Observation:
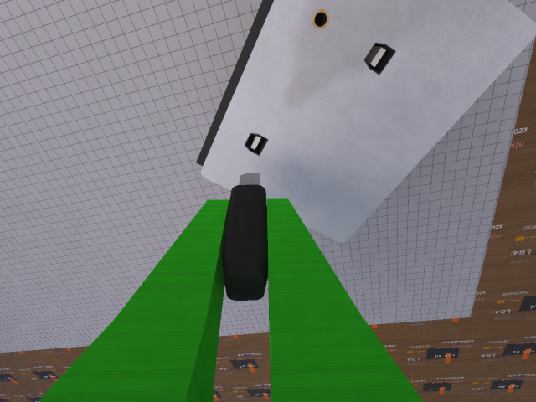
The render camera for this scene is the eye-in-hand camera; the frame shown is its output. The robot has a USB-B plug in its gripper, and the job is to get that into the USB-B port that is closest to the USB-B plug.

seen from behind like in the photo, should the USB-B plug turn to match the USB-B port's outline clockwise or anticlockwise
clockwise
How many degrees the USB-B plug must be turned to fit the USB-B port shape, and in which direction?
28° clockwise
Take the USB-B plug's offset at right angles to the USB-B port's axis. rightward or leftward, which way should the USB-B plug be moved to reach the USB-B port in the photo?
leftward
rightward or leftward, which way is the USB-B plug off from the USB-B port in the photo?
rightward
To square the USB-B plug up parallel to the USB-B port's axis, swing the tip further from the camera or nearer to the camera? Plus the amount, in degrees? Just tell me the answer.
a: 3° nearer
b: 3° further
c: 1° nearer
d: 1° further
b
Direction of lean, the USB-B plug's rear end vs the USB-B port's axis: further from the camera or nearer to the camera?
Further
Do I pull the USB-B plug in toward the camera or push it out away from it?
Pull it in toward the camera, 3.7 mm.
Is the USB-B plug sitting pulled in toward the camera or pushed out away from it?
Pushed out away from the camera, 3.7 mm.
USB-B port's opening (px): (255, 143)
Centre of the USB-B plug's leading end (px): (250, 181)
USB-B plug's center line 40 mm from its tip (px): (245, 266)
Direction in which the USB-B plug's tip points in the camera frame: [-0.02, -0.60, 0.80]
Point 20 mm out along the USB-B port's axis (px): (250, 161)
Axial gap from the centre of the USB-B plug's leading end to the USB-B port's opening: 28.8 mm
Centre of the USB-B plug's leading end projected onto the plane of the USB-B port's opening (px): (258, 152)
